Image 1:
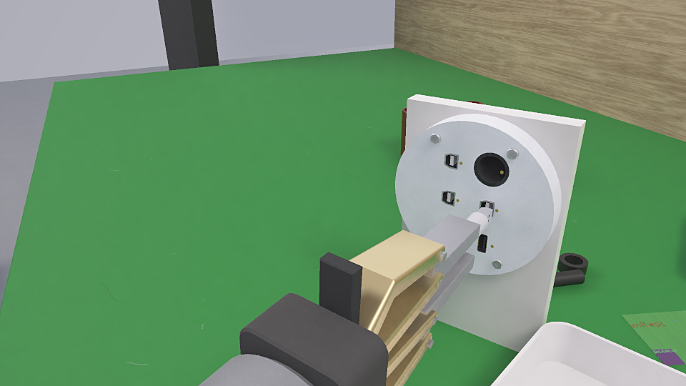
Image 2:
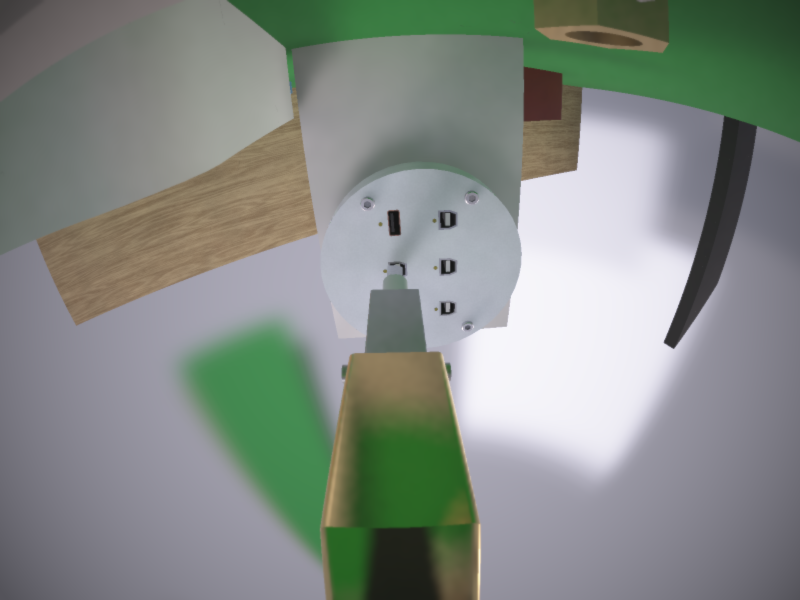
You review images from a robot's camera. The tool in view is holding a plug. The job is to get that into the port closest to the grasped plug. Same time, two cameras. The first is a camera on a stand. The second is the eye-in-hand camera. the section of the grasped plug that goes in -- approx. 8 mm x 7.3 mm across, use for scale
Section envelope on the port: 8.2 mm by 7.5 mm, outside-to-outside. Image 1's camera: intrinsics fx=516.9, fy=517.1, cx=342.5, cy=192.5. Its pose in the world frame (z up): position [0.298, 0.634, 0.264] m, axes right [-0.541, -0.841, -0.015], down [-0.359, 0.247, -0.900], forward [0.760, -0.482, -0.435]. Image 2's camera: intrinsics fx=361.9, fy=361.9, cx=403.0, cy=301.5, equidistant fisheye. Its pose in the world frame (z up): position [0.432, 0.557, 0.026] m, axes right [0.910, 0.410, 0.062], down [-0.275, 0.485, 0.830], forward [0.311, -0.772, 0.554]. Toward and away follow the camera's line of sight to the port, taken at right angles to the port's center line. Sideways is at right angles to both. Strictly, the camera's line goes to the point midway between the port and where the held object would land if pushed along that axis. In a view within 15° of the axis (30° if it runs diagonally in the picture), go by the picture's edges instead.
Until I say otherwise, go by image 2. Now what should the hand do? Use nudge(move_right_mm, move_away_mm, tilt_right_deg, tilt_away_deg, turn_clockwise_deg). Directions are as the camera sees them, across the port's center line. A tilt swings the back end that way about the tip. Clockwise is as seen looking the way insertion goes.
nudge(1.6, 1.3, 0, 0, -3)
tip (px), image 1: [486, 213]
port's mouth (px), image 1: [486, 207]
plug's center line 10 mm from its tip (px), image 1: [480, 219]
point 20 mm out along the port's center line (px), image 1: [474, 220]
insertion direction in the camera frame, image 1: [0.57, -0.37, 0.74]
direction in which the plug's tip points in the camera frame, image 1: [0.57, -0.37, 0.74]
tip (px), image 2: [394, 272]
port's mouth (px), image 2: [397, 270]
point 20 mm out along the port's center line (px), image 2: [398, 290]
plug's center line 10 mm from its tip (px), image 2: [395, 282]
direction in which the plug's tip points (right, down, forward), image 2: [-0.03, -0.55, 0.83]
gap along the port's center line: 4 mm
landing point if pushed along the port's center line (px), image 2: [394, 268]
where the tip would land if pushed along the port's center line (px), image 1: [488, 210]
